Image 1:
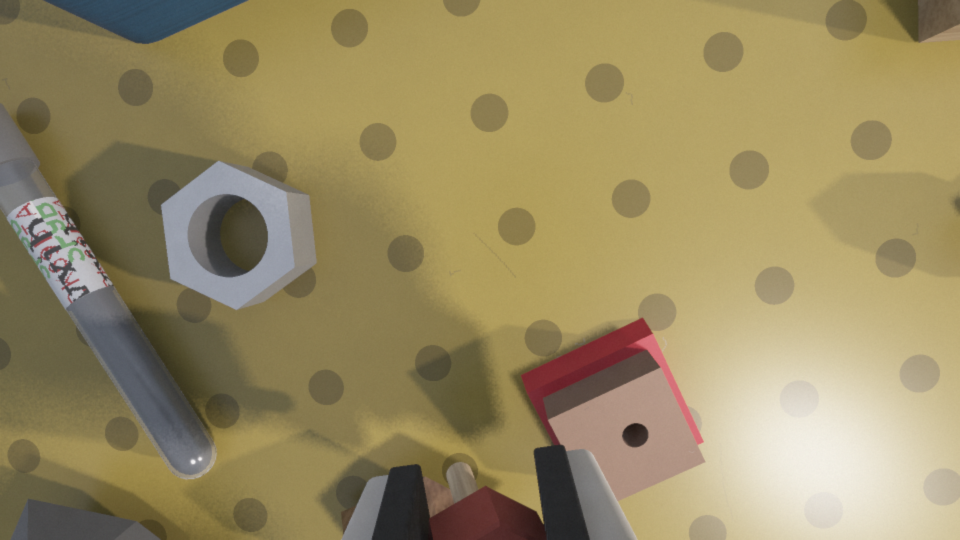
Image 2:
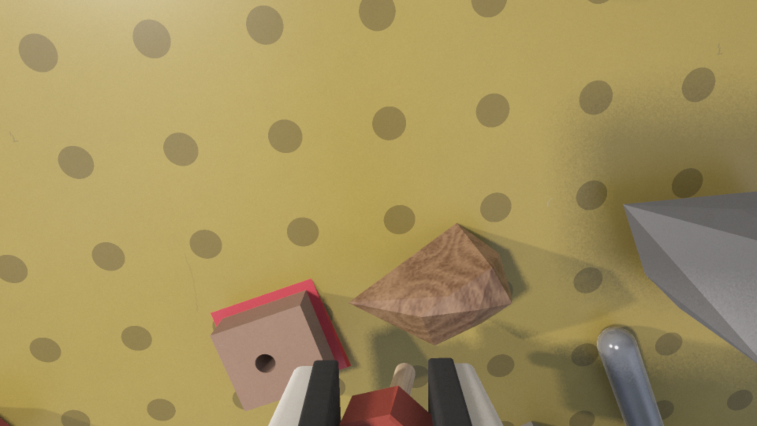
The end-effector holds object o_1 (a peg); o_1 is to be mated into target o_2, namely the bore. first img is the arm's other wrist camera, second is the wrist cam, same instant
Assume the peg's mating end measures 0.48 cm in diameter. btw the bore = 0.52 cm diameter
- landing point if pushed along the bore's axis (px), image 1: (459, 459)
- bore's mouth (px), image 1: (635, 435)
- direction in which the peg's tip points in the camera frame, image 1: [-0.19, -0.19, 0.96]
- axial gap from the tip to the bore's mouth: 5 mm
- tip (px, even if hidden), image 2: (405, 371)
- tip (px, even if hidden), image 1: (458, 472)
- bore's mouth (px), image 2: (265, 363)
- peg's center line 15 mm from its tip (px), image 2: (395, 407)
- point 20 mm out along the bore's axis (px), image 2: (244, 411)
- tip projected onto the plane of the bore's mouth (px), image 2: (404, 360)
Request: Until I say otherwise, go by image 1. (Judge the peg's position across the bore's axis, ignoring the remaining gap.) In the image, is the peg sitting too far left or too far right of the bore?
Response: Left
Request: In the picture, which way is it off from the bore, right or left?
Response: left
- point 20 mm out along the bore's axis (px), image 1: (664, 492)
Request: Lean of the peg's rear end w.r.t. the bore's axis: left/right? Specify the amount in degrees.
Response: right, 11°
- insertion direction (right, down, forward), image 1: [0.00, -0.21, 0.98]
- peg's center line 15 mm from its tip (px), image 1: (473, 517)
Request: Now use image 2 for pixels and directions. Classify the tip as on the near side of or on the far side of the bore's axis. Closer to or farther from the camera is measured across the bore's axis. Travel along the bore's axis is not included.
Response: near side
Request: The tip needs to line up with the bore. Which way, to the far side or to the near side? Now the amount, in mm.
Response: far side, 7 mm
